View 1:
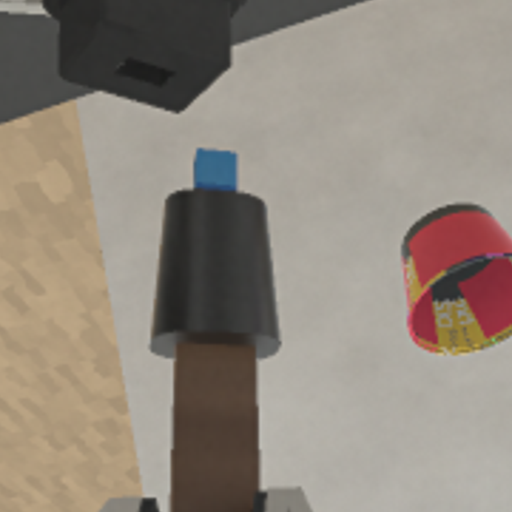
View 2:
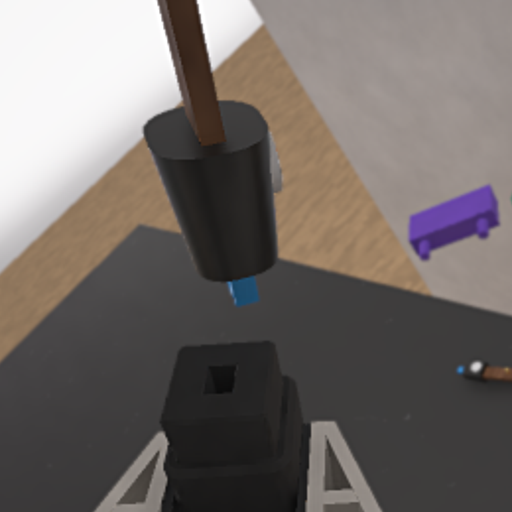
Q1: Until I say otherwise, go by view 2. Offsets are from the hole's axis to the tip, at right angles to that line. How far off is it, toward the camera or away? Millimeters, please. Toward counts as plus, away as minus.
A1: -7.3 mm
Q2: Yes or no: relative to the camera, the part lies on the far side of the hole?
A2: Yes
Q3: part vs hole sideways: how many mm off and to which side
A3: 4.8 mm, right
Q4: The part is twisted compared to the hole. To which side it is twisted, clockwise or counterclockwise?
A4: Counterclockwise
